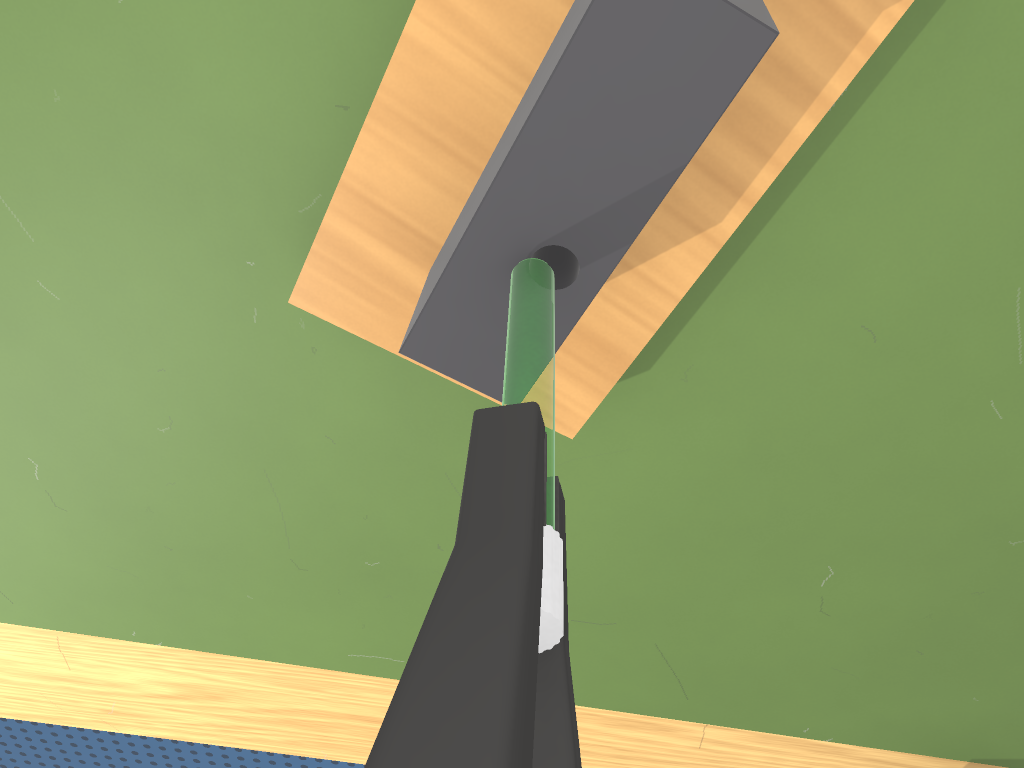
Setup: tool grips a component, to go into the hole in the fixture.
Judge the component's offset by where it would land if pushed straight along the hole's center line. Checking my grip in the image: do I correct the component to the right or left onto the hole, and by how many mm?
Right, 3.7 mm

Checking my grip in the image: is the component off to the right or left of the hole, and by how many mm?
Left, 3.7 mm

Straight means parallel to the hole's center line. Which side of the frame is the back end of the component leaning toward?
Right

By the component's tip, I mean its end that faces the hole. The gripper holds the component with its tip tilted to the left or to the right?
The tip is tilted to the left.

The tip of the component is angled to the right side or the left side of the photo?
It is angled to the left side.

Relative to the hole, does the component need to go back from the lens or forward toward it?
Forward toward the lens, 1.4 mm.

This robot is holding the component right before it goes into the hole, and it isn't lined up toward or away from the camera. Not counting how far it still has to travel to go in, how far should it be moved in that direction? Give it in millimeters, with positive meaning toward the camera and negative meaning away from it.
+1.4 mm

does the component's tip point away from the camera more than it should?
no

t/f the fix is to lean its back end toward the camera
true
